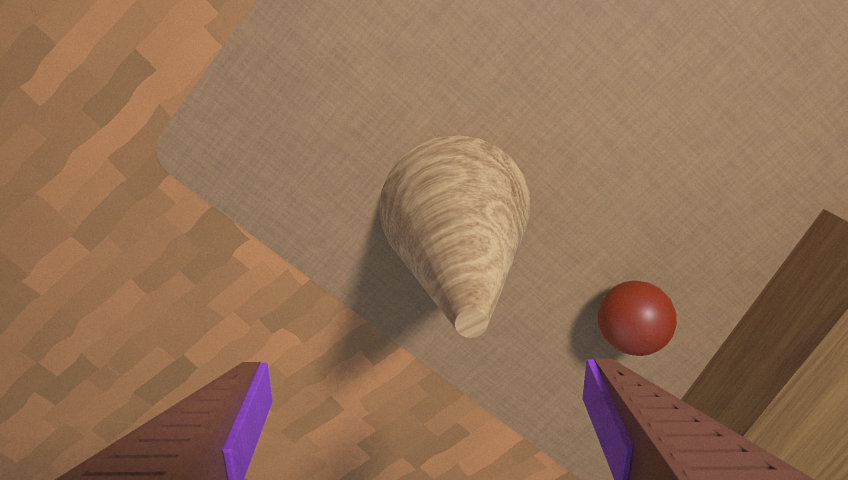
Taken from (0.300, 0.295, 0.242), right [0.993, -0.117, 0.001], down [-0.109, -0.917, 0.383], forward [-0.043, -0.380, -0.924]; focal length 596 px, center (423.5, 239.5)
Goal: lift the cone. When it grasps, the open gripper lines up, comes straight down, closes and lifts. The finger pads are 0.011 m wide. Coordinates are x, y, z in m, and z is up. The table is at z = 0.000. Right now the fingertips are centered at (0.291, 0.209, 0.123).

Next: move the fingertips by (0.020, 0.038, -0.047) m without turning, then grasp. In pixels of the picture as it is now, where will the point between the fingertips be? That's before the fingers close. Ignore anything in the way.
(480, 164)

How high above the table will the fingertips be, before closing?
0.076 m

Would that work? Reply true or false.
false

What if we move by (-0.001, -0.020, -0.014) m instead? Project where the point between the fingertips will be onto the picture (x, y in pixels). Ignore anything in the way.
(433, 409)

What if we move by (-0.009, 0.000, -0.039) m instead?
(395, 305)

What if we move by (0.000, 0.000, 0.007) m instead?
(427, 399)

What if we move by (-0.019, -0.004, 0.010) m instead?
(347, 431)
